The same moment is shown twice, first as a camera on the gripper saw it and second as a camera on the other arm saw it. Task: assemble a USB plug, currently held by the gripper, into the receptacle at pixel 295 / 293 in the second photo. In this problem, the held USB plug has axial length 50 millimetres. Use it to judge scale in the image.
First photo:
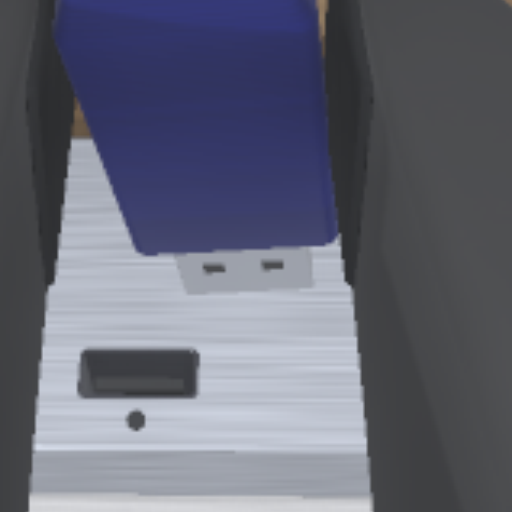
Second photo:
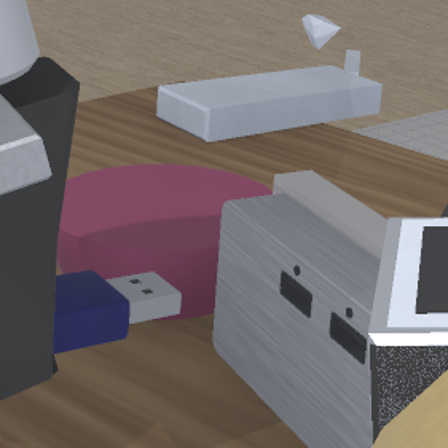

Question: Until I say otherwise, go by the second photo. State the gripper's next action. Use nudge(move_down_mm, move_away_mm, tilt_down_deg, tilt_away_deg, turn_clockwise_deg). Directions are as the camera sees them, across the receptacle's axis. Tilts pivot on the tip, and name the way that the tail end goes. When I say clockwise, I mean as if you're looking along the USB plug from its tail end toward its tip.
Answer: nudge(5.2, -11.2, 0, 5, 1)
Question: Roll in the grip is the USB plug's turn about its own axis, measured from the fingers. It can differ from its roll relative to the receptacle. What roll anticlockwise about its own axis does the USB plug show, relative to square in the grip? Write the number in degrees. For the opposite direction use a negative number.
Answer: 0
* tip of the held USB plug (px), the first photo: (249, 270)
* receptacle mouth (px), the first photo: (138, 373)
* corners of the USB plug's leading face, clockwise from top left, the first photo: (186, 251), (311, 244), (313, 289), (186, 296)
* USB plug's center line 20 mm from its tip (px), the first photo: (224, 166)
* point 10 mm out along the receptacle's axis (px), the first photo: (130, 333)
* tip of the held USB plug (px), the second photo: (167, 292)
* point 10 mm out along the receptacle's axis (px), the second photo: (251, 302)
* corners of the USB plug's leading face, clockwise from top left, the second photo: (153, 270), (182, 292), (180, 314), (152, 291)
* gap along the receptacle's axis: 22.3 mm
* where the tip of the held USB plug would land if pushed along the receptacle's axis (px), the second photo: (267, 273)
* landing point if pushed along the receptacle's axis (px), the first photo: (252, 366)
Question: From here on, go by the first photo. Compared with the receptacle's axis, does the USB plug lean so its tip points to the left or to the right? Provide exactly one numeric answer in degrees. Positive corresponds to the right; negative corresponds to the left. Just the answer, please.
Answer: 5
